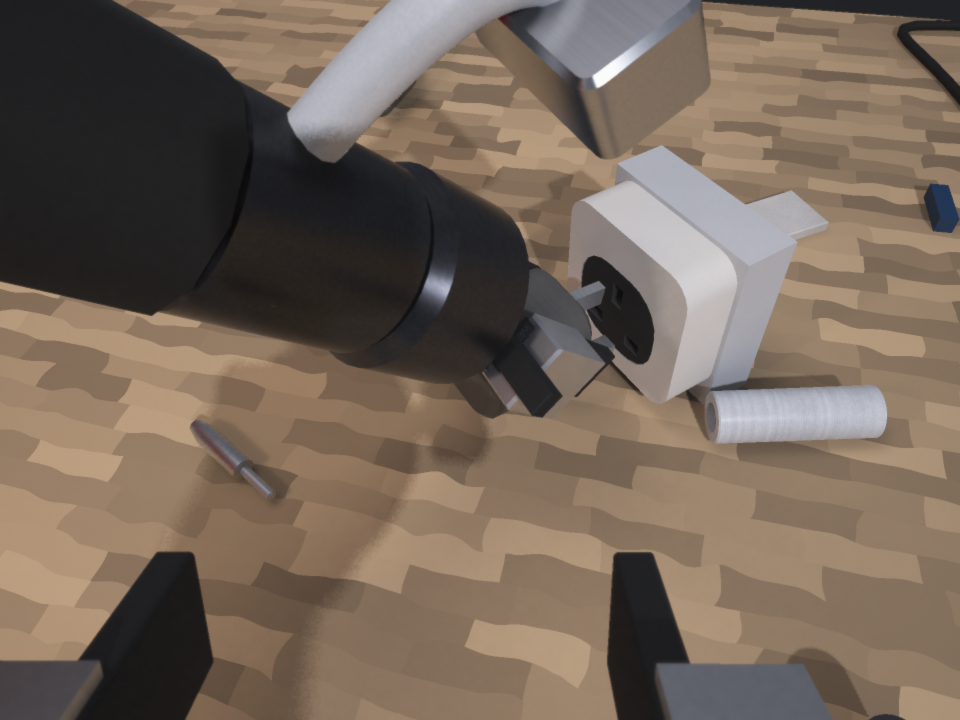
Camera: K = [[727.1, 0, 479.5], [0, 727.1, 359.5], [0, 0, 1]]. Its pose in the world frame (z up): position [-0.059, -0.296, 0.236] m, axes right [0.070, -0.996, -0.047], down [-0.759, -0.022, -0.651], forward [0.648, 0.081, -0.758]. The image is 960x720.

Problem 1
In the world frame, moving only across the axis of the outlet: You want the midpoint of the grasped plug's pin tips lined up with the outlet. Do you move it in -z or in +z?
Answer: -z
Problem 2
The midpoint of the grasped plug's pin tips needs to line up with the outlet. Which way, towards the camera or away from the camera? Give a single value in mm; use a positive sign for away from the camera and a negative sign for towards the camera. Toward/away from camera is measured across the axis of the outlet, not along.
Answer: +5.0
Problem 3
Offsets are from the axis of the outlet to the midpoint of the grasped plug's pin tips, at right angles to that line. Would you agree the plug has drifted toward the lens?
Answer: Yes
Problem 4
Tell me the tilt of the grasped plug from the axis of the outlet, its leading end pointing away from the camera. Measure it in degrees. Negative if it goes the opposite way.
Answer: +6
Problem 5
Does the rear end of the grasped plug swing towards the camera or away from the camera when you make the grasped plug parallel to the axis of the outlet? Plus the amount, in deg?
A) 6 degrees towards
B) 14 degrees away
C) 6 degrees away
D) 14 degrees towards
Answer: C
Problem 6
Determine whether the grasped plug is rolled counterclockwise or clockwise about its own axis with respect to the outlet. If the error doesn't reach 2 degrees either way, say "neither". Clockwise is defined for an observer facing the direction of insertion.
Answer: clockwise
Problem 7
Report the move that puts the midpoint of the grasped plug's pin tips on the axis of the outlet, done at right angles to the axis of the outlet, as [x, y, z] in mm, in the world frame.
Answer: [-0.4, -0.3, -6.6]
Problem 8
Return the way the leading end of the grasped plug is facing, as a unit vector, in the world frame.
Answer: [0.59, -0.80, -0.11]
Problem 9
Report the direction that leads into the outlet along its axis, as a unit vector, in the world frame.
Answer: [0.57, -0.82, 0.00]
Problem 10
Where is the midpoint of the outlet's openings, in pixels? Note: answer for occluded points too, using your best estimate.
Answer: (615, 310)
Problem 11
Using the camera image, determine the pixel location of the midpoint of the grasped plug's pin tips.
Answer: (596, 306)
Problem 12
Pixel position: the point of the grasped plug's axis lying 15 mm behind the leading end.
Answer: (564, 320)
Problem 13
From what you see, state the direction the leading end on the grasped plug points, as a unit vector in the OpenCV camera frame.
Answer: [0.84, -0.36, 0.41]
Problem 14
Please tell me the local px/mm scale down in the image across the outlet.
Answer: 2.6
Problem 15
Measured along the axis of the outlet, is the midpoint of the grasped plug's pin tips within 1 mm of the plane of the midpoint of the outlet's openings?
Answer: no
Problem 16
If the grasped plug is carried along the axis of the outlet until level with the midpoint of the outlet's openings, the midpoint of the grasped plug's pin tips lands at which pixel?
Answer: (616, 297)
